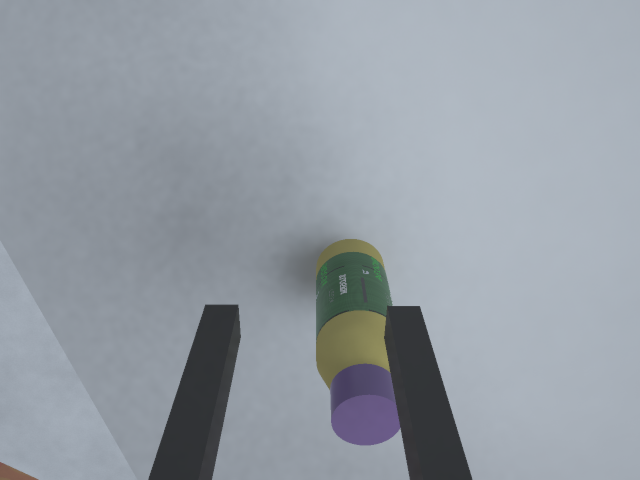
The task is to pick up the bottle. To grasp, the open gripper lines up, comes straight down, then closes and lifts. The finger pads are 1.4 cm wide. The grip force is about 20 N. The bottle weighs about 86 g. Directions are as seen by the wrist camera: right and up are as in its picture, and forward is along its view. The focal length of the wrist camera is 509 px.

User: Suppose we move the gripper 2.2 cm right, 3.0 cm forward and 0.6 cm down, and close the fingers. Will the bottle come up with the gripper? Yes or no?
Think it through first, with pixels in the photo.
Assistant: Open fingertips: (305, 322) and (429, 323)
Their height above the table: 9.0 cm
Way in: clear.
Between the pads: nothing. They close 0.7 cm to the side of it.
Answer: No

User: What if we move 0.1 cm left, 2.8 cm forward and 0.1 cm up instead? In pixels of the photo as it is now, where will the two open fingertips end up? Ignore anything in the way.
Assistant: (249, 306) and (374, 307)

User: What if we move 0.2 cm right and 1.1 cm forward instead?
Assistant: (249, 314) and (385, 315)

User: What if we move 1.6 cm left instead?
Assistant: (193, 319) and (339, 320)
